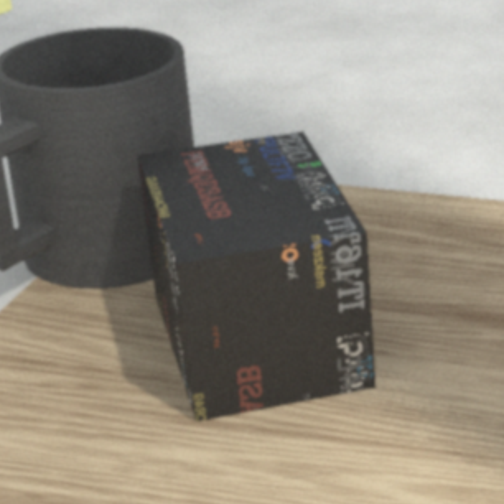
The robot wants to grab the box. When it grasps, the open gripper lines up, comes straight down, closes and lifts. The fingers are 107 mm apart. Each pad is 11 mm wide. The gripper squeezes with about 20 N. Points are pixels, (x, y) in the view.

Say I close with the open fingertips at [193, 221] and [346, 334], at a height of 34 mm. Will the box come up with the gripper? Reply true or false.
false
